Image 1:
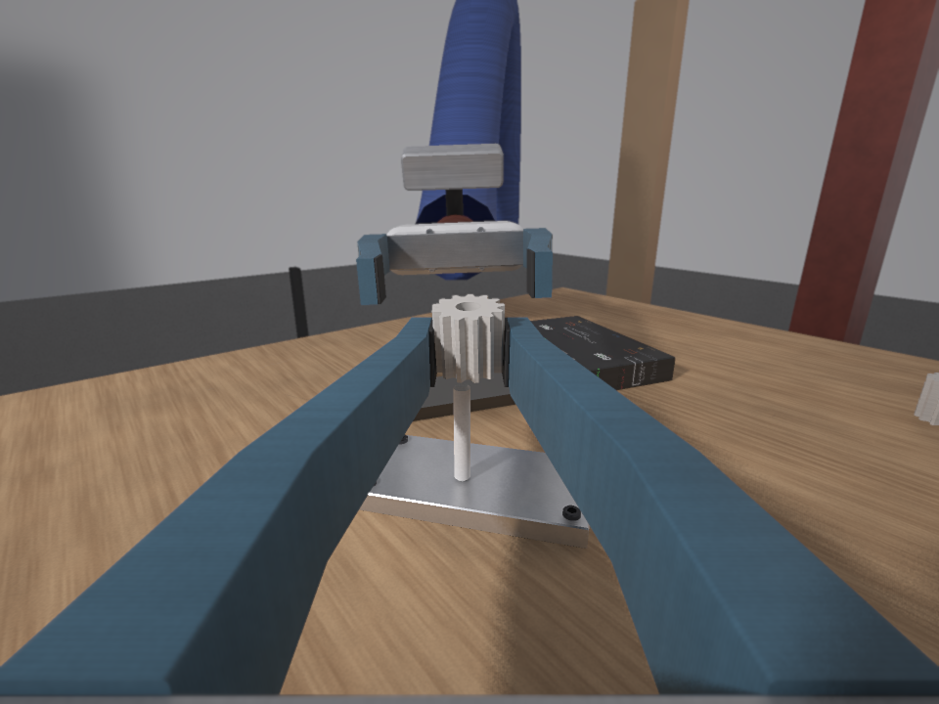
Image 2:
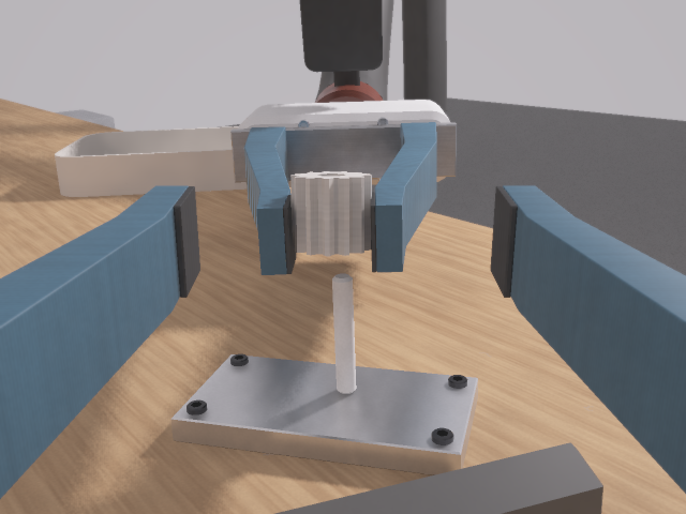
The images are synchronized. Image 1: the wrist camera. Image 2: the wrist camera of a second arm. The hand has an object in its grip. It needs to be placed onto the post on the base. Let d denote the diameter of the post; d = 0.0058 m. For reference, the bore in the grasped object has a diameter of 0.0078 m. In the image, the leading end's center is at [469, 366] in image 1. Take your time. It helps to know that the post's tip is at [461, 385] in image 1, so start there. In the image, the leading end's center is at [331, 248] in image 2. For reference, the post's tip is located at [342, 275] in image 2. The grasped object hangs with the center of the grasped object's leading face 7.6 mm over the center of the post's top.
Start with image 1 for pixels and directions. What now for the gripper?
Tilt the object's rear end 7.1° to the far side, pivoting on its leading end. Move the object 2.7 mm left and 2.0 mm to the far side. Then push it straight on.
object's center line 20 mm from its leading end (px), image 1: [468, 308]
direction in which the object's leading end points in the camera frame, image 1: [0.03, 0.90, 0.44]
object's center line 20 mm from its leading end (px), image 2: [331, 177]
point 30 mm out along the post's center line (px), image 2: [338, 171]
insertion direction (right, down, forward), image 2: [0.03, 0.95, 0.30]
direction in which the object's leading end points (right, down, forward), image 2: [0.00, 0.98, 0.18]
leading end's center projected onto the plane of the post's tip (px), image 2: [333, 273]
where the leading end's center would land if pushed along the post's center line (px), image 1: [469, 387]
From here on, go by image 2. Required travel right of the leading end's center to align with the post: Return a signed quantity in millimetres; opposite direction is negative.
2.6
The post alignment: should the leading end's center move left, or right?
right
